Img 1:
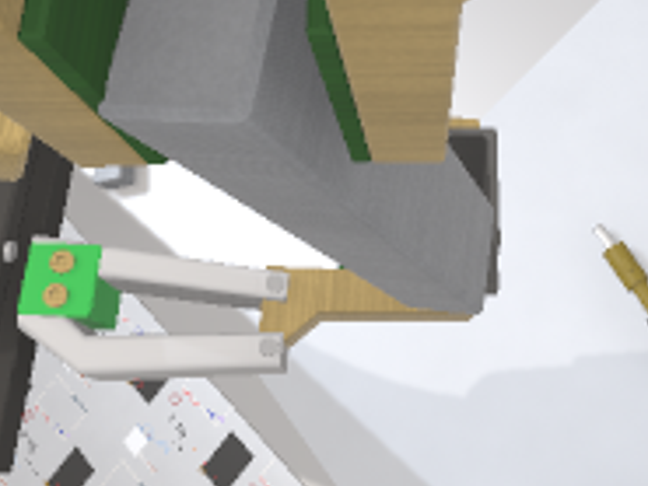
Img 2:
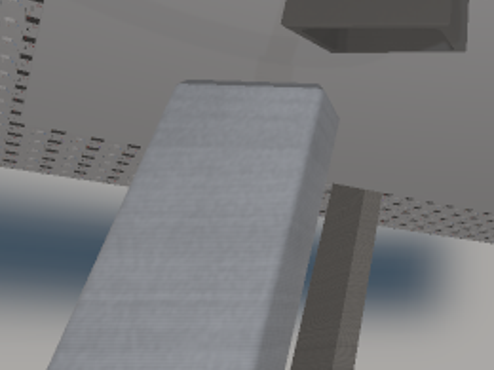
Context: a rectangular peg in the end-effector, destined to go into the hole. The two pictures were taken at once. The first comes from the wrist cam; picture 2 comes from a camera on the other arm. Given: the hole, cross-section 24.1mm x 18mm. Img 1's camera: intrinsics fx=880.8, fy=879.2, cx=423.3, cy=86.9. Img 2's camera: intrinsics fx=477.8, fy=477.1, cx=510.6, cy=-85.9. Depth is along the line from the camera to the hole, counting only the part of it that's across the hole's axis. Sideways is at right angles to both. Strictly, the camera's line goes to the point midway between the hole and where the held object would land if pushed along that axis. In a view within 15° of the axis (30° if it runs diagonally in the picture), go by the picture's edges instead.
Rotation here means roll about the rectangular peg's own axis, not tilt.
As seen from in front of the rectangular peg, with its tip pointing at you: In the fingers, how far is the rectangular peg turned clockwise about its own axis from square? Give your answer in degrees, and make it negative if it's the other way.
-8

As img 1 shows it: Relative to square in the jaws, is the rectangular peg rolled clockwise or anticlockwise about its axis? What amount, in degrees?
clockwise, 8 degrees

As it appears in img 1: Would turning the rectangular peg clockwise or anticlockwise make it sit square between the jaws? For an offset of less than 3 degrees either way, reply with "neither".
anticlockwise

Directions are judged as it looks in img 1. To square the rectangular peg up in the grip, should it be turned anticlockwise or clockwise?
anticlockwise
